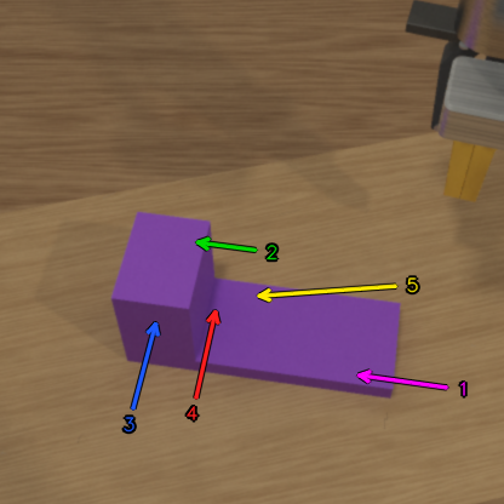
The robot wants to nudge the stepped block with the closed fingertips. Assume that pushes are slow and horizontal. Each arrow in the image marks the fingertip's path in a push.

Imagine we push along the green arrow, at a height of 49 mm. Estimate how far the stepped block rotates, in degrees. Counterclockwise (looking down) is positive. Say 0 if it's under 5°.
15
